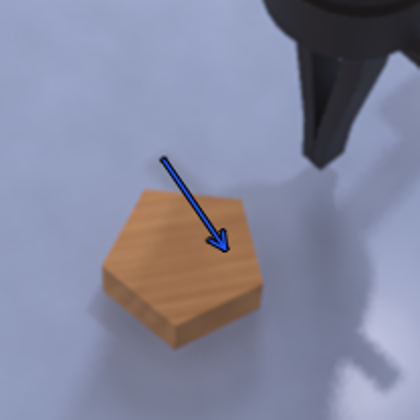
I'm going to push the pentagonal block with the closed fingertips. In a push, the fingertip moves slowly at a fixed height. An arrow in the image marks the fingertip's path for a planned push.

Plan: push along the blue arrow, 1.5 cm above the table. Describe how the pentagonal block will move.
It slides, and turns clockwise by about 35° (seen from above).
